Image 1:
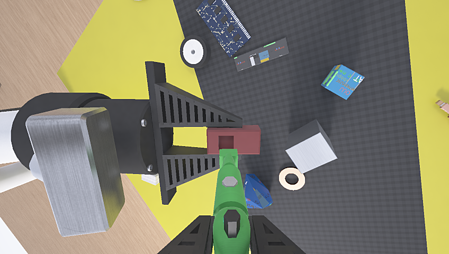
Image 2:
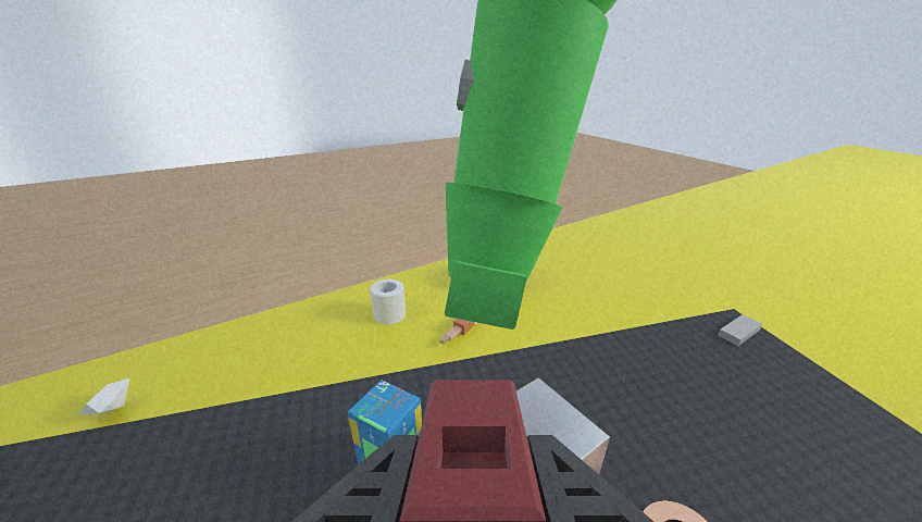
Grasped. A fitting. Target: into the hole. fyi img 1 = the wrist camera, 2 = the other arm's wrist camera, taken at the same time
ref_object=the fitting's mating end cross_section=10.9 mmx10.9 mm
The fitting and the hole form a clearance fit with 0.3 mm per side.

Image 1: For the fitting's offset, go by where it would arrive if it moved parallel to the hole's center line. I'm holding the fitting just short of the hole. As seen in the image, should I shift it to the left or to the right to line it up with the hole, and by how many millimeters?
To the left, 2.0 mm
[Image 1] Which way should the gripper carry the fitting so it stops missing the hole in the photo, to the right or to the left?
It should carry it to the left.
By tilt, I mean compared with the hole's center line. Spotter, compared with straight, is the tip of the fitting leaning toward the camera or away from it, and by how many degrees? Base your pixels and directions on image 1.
Toward the camera, 11.5°
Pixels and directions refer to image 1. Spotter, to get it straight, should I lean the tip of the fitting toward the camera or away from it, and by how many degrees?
Away from the camera, 11.5°
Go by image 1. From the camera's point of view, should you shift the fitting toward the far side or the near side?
The near side
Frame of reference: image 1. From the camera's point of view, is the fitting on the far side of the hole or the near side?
The far side
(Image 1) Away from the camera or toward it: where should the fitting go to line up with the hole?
Toward it
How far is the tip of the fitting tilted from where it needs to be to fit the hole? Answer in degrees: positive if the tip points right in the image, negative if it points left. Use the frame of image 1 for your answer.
-2.7°
